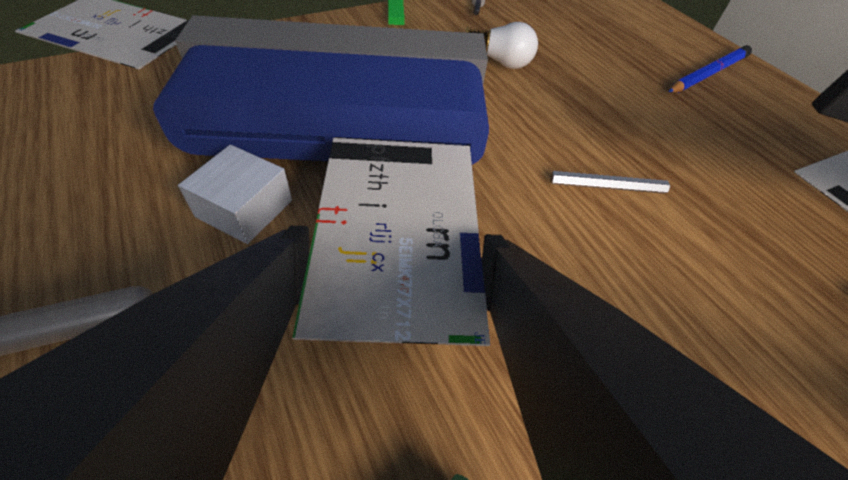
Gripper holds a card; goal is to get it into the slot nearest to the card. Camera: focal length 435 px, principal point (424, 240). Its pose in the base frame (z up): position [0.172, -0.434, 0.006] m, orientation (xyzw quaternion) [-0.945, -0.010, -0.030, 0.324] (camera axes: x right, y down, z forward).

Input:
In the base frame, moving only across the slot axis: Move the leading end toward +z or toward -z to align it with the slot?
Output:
-z
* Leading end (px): (402, 142)

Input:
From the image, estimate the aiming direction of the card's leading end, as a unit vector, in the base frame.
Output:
[0.00, 1.00, -0.02]
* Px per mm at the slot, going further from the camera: 1.9
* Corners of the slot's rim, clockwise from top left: (334, 138), (469, 144), (468, 149), (334, 143)
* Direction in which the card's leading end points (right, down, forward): [0.00, -0.78, 0.63]

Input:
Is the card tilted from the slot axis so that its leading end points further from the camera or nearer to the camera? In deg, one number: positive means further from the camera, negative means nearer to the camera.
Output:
1

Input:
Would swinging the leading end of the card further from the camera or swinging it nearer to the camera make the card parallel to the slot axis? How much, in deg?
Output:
1° nearer

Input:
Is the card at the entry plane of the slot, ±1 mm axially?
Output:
No
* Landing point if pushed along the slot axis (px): (402, 134)

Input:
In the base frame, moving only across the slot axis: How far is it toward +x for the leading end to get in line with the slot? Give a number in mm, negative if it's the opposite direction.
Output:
0
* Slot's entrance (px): (402, 143)

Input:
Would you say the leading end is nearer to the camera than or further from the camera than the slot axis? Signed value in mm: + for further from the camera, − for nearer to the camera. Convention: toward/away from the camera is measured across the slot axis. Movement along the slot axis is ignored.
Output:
-5

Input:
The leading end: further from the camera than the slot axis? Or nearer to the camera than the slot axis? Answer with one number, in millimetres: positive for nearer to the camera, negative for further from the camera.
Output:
5

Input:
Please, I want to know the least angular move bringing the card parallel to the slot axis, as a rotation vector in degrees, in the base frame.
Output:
[1, 0, 0]
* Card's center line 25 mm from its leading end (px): (400, 186)
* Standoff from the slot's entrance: 5 mm
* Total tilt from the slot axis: 1°
